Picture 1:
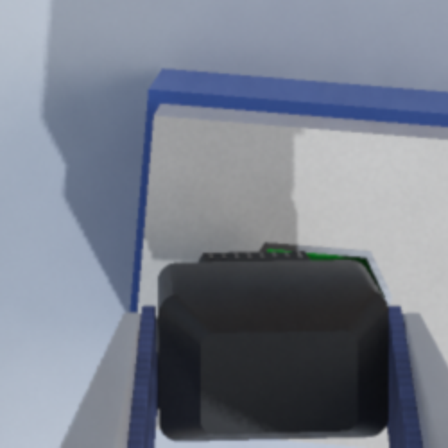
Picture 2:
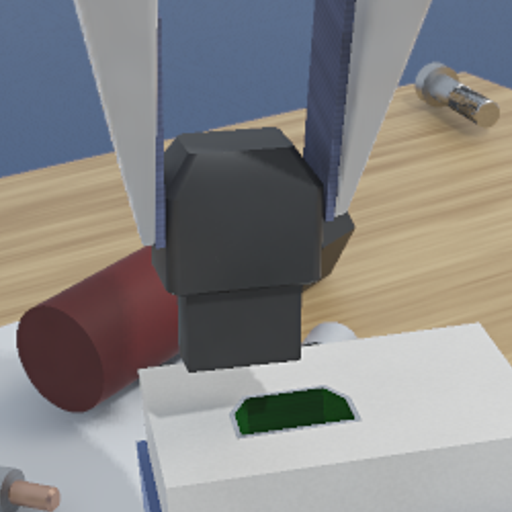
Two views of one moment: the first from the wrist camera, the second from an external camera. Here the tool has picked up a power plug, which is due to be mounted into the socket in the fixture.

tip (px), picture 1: (254, 298)
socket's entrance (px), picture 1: (313, 299)
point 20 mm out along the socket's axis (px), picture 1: (320, 338)
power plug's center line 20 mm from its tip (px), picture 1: (266, 340)
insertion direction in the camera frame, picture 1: [0.00, 0.02, 1.00]
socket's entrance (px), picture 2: (291, 409)
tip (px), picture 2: (236, 351)
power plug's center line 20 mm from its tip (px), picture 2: (235, 238)
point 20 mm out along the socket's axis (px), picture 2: (284, 301)
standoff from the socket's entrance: 11.2 mm
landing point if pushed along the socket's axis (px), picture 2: (240, 411)
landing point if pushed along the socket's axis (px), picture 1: (253, 279)

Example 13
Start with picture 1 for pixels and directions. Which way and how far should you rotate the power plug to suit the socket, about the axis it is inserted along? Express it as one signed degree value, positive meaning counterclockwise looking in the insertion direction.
-5°

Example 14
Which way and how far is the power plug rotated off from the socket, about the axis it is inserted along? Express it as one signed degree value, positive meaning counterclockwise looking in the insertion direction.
+5°

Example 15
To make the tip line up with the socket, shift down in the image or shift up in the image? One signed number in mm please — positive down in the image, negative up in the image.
2.7

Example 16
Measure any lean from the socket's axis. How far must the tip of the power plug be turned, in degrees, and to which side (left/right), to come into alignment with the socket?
4 degrees, right

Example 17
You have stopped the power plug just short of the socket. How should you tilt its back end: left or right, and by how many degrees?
Left, 4°

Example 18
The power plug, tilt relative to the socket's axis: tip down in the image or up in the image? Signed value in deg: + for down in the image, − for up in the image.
0

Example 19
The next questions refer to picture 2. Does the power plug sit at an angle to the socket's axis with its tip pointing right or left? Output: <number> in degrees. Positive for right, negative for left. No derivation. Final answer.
-4

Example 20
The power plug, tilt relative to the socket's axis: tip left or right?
left
